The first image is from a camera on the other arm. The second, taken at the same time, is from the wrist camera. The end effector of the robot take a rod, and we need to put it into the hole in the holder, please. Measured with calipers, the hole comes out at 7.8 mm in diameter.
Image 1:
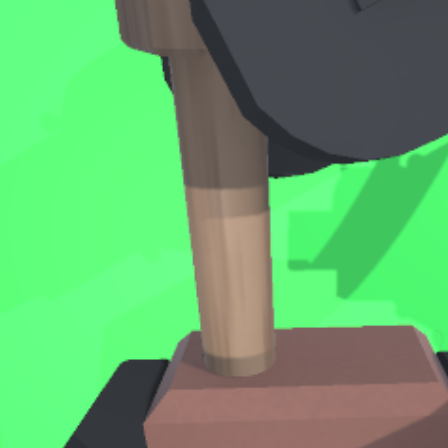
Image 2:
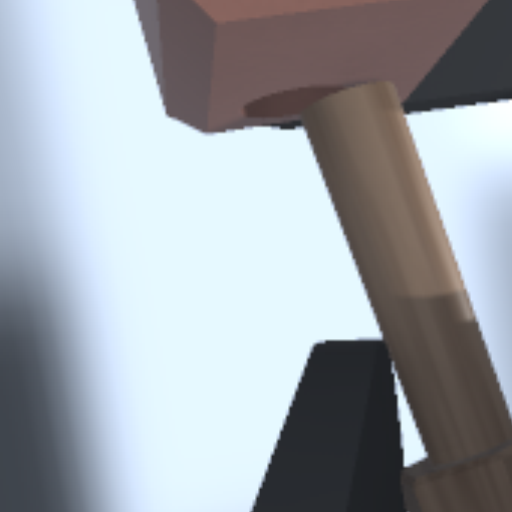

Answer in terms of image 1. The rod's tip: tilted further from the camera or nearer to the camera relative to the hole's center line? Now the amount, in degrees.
Further, 6°
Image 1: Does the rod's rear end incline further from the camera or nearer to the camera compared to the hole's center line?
Nearer
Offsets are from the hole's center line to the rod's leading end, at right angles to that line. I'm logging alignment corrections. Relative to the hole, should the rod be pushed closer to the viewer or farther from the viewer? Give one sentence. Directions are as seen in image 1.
It should be pushed farther from the viewer.
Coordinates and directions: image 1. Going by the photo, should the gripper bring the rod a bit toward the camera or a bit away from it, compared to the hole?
A bit away from the camera, 3.5 mm.
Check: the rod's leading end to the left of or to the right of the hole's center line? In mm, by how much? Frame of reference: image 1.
0.0 mm
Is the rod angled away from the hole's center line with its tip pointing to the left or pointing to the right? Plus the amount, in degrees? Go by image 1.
Left, 1°
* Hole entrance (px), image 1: [239, 349]
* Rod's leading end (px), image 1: [240, 358]
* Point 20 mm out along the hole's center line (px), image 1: [220, 141]
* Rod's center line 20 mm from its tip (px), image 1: [223, 142]
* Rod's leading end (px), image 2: [347, 101]
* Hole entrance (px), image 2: [295, 102]
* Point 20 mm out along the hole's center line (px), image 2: [368, 380]
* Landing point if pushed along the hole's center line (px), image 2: [345, 93]
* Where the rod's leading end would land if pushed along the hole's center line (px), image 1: [240, 363]
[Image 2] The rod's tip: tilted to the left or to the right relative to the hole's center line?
Left
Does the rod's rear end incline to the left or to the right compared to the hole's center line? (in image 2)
Right
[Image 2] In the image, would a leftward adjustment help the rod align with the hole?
Yes
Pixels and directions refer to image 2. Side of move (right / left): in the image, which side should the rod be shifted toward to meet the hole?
Left
